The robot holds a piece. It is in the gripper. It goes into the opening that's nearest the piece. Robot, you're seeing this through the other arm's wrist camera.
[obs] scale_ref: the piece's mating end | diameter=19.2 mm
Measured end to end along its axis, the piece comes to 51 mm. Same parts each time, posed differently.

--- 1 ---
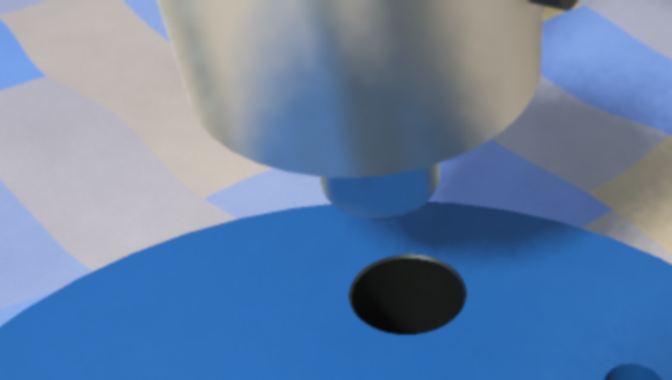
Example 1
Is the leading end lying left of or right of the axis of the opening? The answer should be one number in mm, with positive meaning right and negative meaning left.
-3.3
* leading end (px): (381, 181)

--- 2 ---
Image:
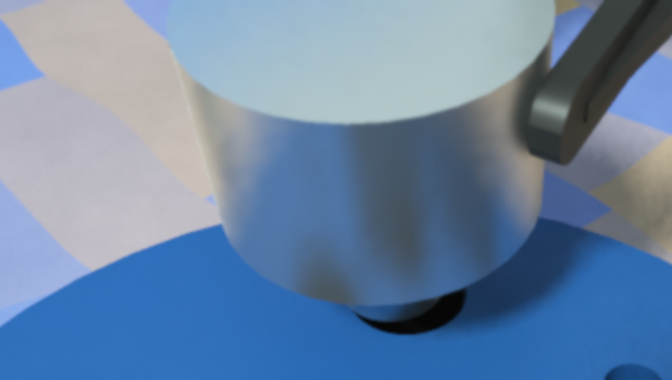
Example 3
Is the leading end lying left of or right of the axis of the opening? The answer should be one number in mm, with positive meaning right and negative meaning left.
-2.6
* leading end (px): (392, 283)

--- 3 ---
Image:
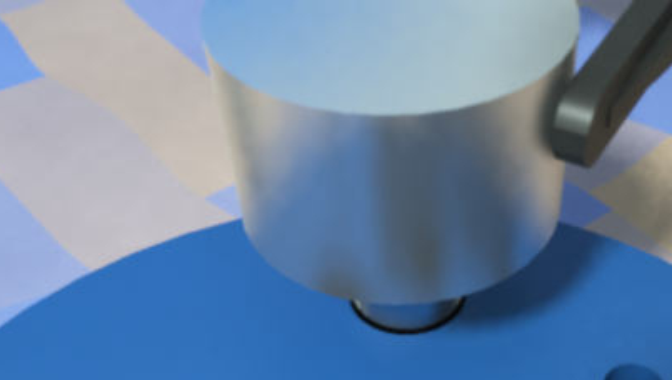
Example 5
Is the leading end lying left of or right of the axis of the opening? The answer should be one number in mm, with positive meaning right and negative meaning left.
0.0
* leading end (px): (407, 292)

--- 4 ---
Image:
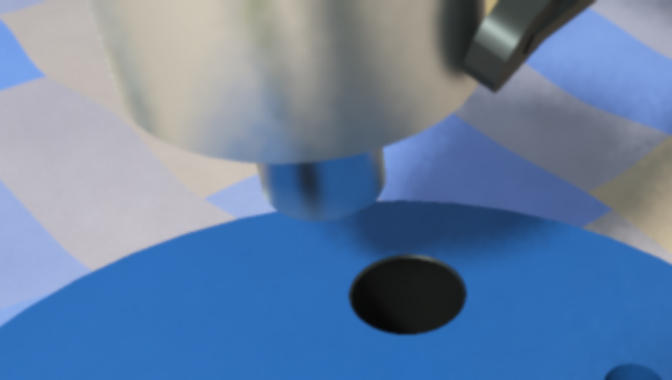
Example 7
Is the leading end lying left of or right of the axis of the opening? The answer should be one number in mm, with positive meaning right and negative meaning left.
-12.0
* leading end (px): (325, 185)

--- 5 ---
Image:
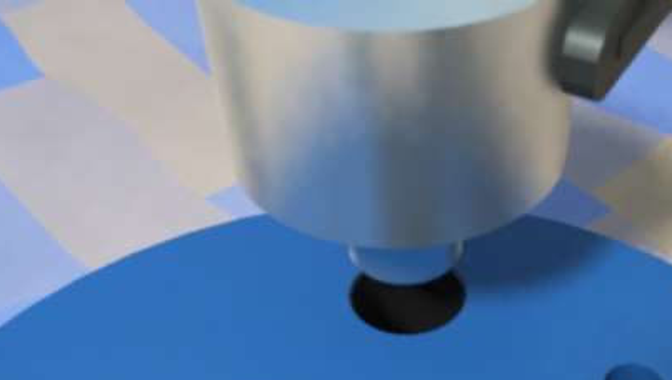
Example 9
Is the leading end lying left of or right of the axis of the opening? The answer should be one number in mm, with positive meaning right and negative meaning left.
0.0
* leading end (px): (405, 247)

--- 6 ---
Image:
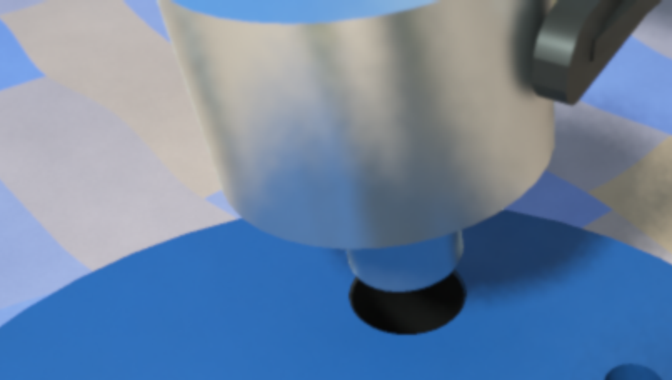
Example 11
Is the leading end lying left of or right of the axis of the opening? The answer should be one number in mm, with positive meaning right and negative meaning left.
0.1
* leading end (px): (406, 255)

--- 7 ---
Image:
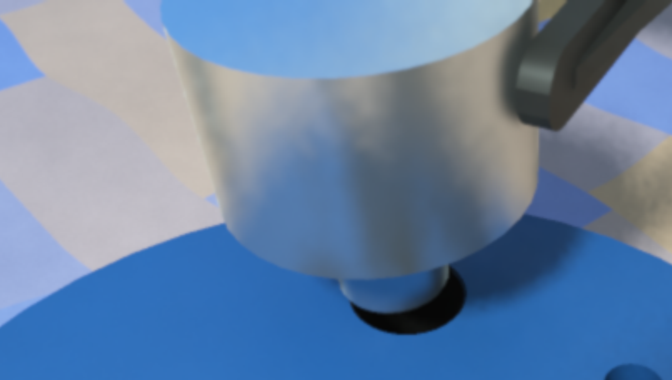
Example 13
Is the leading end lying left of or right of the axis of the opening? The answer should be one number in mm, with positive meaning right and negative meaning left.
-2.2
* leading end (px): (394, 277)

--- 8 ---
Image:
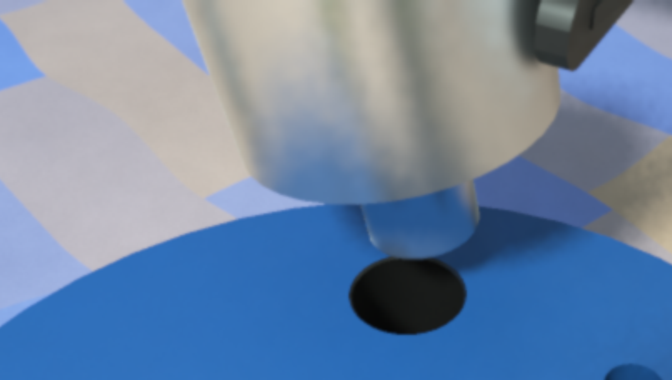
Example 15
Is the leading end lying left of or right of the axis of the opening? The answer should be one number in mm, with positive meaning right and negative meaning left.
3.4
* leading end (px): (425, 227)
